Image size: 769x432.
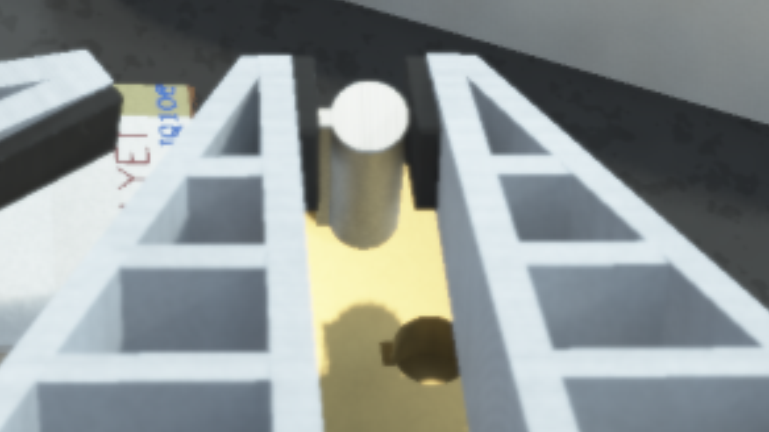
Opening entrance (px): (431, 349)
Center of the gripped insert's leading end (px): (363, 217)
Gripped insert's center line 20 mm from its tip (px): (368, 136)
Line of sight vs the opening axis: 30°
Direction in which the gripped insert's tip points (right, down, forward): [0.01, 0.46, 0.89]
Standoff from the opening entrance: 12.9 mm
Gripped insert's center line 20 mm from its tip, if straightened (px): (371, 101)
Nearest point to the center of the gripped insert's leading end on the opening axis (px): (440, 286)
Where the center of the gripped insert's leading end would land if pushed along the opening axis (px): (359, 282)
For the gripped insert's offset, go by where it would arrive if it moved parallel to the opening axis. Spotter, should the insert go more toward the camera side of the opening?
Yes
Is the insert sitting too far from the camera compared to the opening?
Yes
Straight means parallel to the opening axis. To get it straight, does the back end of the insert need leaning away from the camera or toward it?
Away from the camera
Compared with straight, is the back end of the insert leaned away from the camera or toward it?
Toward the camera
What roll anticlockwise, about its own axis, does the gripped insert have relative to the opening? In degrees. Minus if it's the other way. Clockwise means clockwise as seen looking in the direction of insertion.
-5
